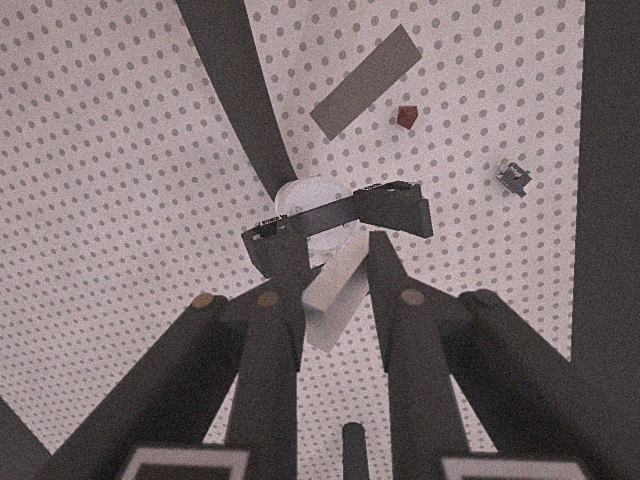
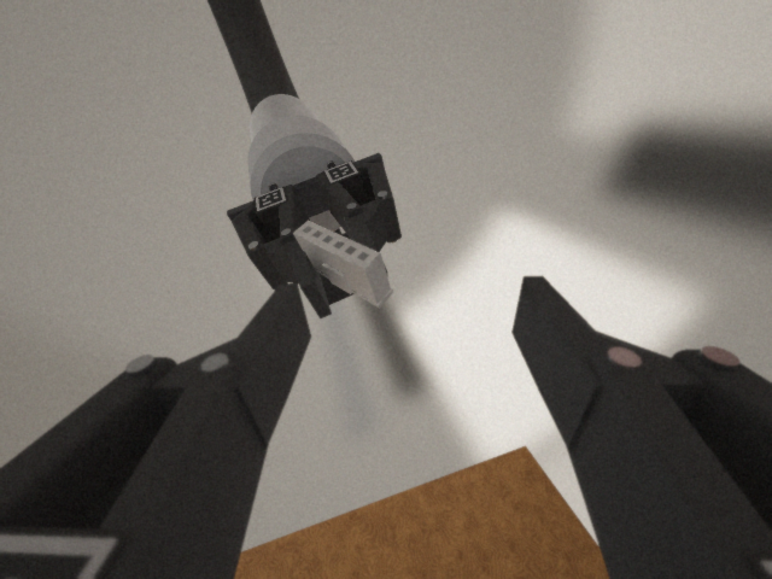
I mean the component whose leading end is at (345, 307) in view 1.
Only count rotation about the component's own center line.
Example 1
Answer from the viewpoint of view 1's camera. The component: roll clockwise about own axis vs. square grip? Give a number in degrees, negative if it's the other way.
30
